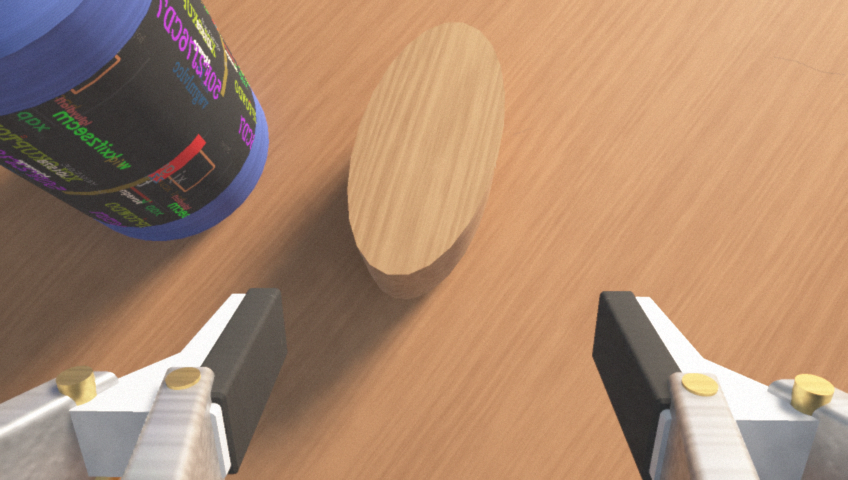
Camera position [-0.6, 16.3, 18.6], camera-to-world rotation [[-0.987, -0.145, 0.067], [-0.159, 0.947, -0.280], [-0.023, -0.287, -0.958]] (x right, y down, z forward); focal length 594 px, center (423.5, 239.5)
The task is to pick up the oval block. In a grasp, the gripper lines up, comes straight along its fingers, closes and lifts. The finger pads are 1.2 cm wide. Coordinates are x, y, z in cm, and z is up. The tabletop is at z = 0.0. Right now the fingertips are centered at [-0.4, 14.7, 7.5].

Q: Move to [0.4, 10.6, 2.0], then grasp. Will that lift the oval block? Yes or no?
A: Yes
